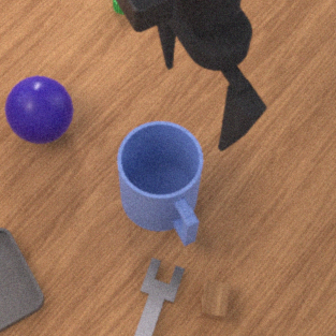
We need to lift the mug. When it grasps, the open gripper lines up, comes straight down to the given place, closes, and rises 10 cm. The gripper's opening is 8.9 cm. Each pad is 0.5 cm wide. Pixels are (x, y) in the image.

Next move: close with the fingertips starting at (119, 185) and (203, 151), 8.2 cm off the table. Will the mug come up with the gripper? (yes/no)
yes
